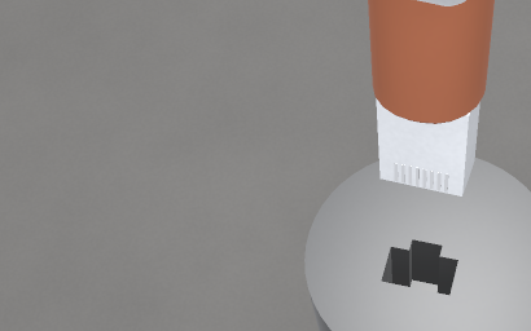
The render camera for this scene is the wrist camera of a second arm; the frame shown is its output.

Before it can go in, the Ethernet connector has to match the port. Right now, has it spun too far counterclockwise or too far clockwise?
clockwise
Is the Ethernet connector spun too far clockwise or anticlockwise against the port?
clockwise
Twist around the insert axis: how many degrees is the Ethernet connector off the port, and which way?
3°, clockwise
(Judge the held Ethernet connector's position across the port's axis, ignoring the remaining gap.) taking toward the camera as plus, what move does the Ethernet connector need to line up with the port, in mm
-1 mm
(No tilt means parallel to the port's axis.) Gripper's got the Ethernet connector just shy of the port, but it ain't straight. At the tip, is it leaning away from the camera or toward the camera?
Toward
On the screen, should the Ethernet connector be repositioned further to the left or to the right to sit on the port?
It should be repositioned further to the left.
